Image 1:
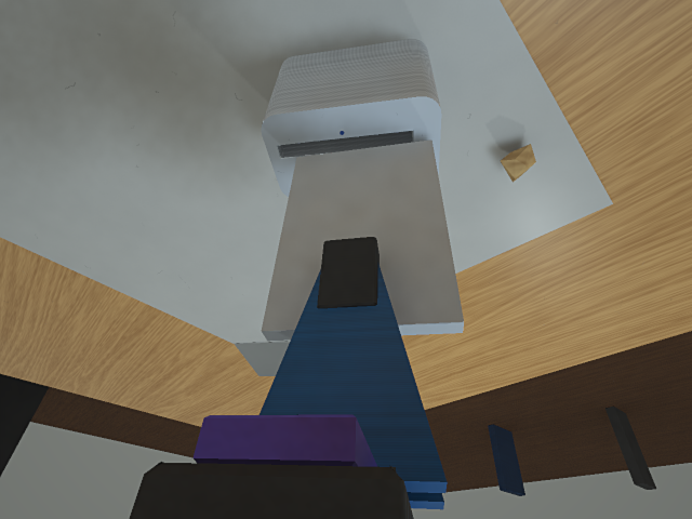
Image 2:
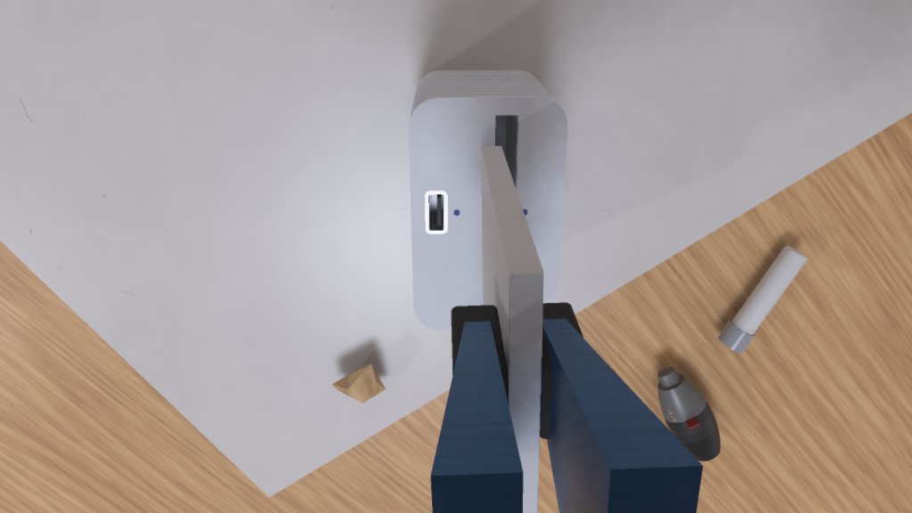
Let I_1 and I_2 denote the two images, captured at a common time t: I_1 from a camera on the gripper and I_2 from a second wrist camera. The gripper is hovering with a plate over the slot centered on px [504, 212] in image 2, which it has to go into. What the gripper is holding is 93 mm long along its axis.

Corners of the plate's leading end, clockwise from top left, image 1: (296, 157), (431, 139), (432, 151), (300, 167)
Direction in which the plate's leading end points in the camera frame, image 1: [0.06, -0.77, 0.64]
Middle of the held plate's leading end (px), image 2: (491, 239)
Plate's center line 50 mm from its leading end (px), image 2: (505, 312)
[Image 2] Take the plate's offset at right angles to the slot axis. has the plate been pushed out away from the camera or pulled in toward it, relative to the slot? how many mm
pushed out away from the camera, 7 mm
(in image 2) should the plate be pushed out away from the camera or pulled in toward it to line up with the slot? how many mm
pulled in toward the camera, 7 mm
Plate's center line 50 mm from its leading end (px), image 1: (361, 231)
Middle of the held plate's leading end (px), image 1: (363, 154)
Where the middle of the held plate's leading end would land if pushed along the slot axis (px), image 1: (363, 150)
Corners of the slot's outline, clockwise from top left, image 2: (495, 115), (518, 115), (511, 298), (491, 298)
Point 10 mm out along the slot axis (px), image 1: (343, 158)
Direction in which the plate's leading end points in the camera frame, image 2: [-0.02, -0.39, 0.92]
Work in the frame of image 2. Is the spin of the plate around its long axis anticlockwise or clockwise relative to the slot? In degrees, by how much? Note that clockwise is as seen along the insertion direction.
Anticlockwise, 2°
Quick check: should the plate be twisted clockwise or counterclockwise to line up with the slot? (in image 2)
clockwise
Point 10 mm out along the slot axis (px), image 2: (506, 222)
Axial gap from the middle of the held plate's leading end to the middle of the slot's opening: 3 mm
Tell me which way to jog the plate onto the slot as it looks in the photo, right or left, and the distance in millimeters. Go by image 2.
Right, 6 millimeters
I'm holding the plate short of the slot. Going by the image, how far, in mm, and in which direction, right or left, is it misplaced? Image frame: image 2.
6 mm, left
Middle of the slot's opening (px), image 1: (344, 145)
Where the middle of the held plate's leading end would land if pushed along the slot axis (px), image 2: (491, 236)
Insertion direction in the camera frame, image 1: [0.06, -0.77, 0.64]
